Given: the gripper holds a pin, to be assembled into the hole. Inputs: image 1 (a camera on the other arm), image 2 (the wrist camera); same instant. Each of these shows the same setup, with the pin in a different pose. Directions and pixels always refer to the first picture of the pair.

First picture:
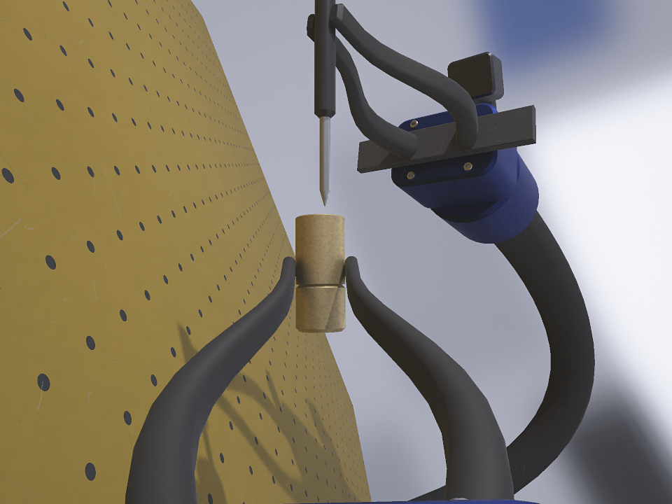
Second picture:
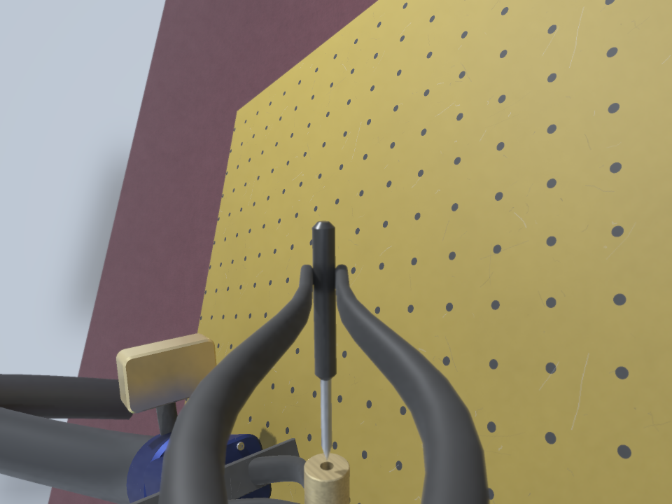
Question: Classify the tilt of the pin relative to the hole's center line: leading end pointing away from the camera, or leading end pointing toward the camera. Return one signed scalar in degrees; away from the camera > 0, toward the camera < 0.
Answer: 0.4

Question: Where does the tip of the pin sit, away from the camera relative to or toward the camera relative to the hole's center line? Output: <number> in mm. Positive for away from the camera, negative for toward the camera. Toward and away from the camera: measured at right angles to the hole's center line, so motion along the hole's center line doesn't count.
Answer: 3

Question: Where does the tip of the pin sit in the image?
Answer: (324, 205)

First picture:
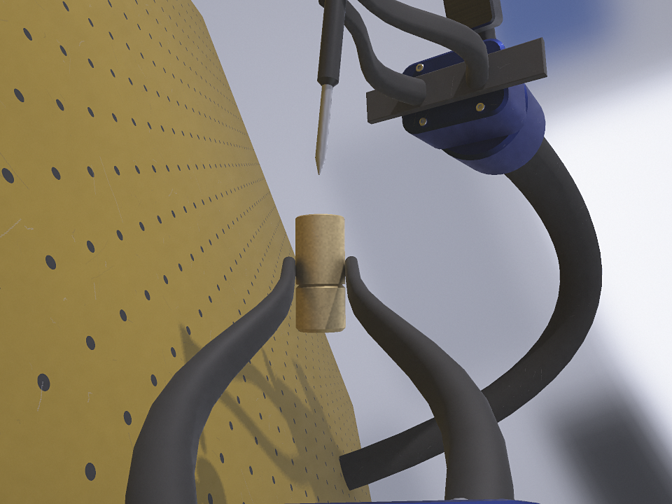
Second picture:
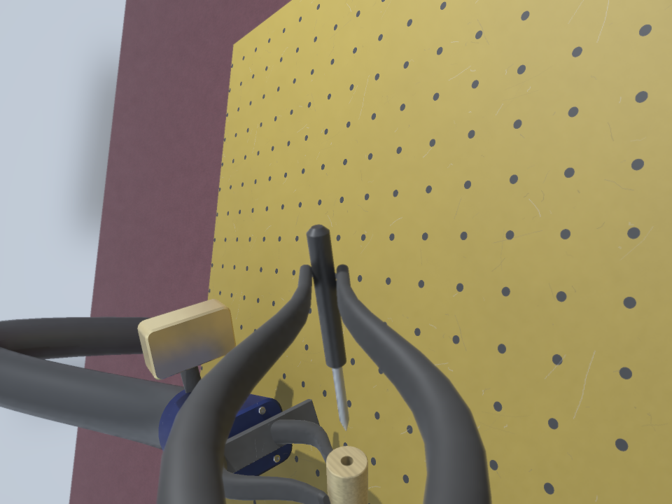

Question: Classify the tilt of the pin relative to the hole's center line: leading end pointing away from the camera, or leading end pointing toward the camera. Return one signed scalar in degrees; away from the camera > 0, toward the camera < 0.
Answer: 1.1

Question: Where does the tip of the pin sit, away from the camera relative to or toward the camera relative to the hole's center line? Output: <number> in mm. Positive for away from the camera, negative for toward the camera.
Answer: -1

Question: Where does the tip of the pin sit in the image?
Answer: (319, 174)

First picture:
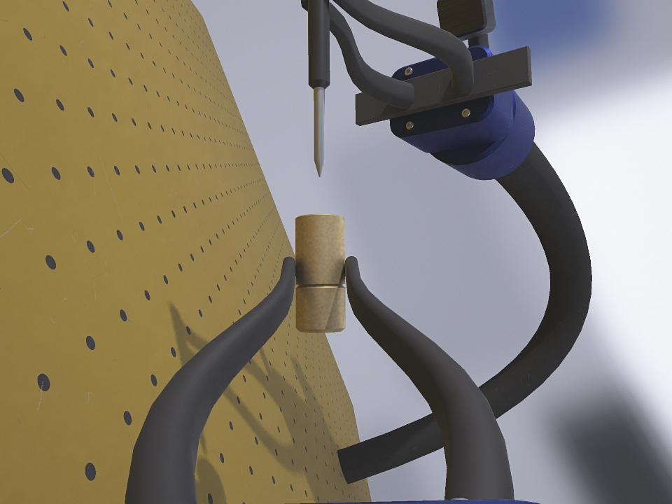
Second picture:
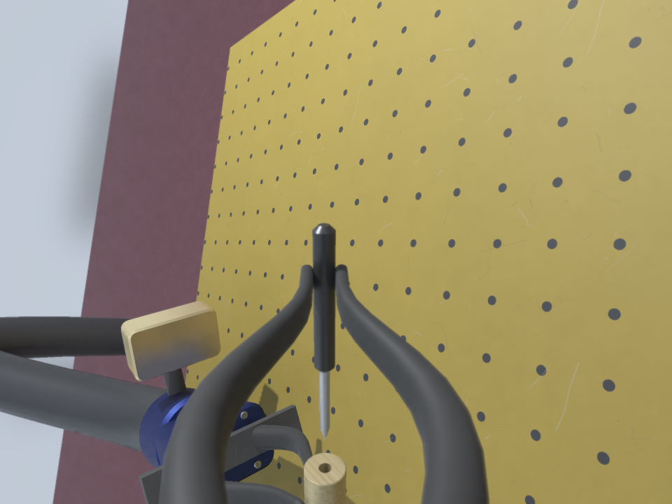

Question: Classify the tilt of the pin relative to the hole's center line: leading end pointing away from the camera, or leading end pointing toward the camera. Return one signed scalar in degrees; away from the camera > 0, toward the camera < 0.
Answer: 0.0

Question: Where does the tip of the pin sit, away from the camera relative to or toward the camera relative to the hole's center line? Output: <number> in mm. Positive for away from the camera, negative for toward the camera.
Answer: 0

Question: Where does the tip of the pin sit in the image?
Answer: (319, 176)

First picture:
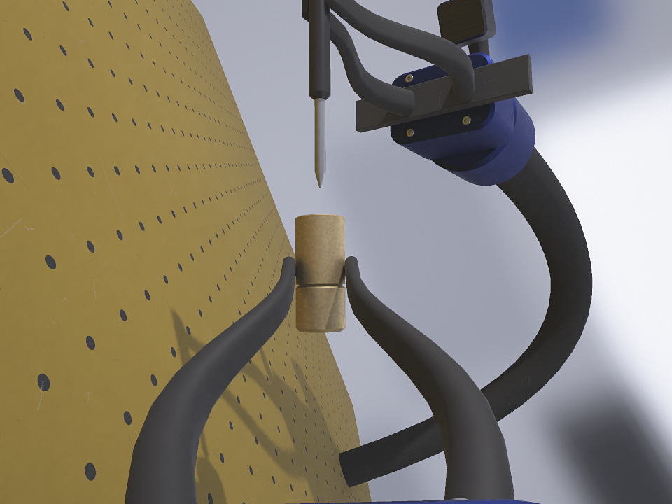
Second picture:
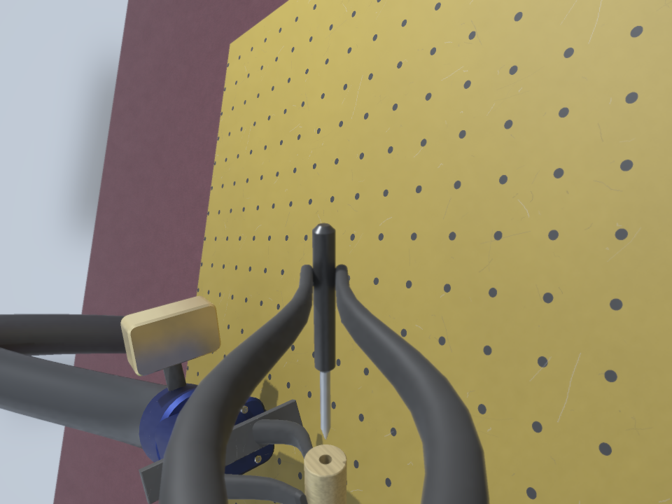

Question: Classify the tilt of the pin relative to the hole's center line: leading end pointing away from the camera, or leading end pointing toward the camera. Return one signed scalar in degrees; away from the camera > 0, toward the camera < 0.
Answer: 0.1

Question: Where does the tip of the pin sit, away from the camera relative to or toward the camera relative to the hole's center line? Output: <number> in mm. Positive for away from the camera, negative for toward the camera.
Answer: 0

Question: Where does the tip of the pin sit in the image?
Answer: (320, 188)

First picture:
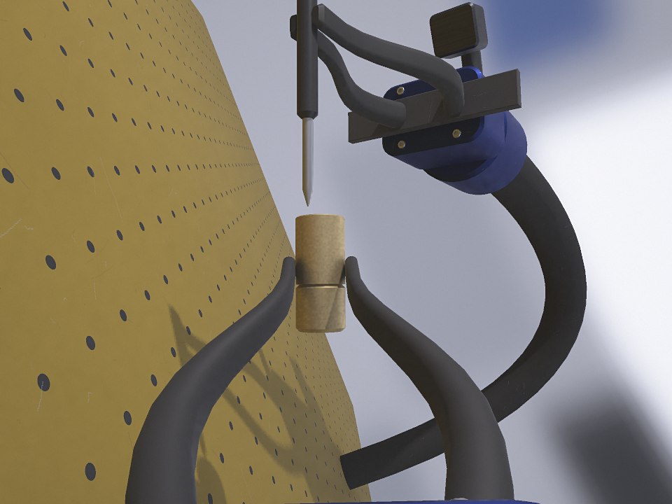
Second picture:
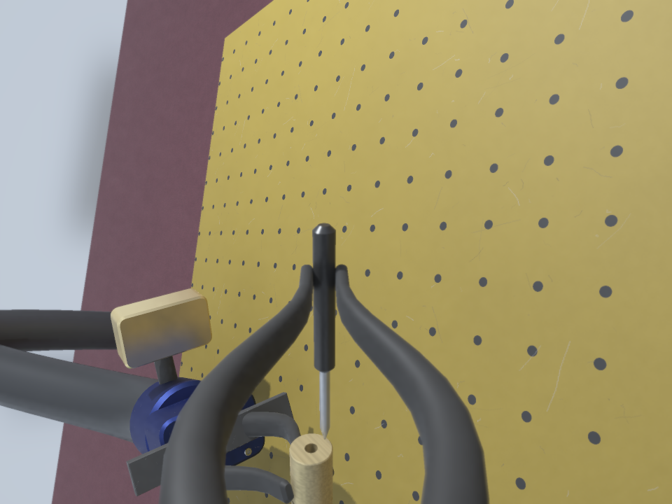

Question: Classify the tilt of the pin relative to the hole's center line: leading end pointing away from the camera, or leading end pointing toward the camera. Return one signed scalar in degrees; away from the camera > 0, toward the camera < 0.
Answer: 0.0

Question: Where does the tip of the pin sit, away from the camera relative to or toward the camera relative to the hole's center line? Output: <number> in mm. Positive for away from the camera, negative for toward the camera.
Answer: 4

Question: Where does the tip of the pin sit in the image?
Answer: (308, 206)
